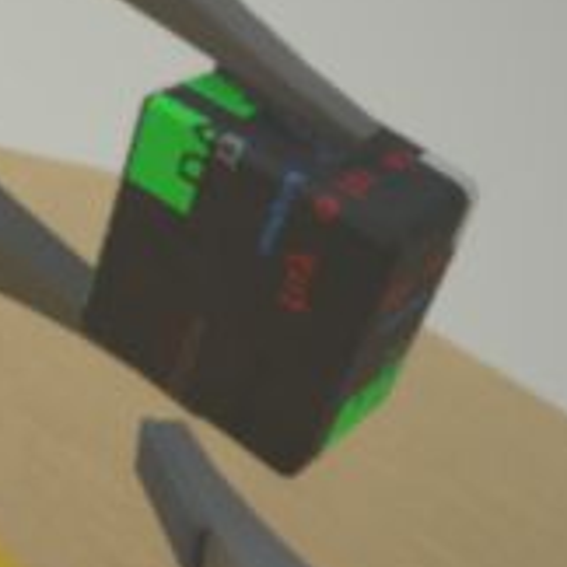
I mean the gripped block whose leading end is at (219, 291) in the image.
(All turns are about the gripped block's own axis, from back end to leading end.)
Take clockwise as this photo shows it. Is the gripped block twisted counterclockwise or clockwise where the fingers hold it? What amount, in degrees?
counterclockwise, 7.3 degrees
